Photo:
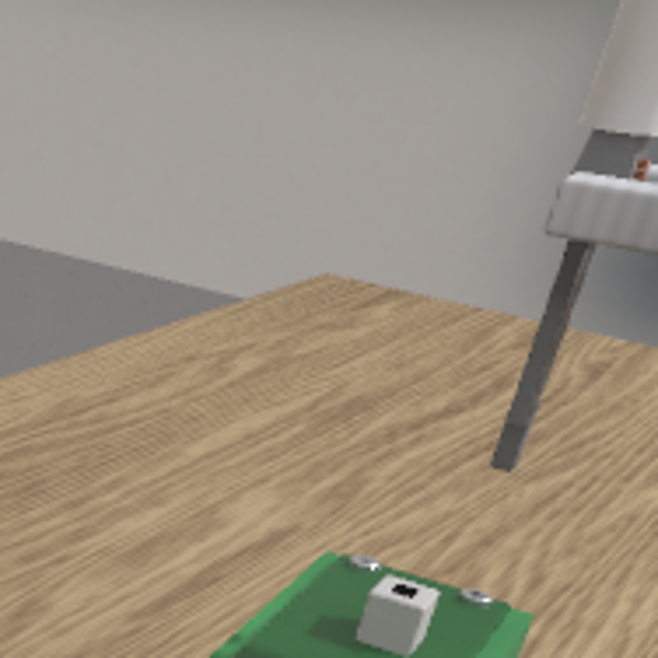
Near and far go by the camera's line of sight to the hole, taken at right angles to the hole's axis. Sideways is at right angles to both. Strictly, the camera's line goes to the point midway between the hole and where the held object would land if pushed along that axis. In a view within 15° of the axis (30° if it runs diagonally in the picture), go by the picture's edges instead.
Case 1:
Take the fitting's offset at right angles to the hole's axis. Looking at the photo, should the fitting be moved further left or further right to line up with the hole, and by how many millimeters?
Further left, 7.9 mm

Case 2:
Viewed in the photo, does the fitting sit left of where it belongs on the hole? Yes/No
No
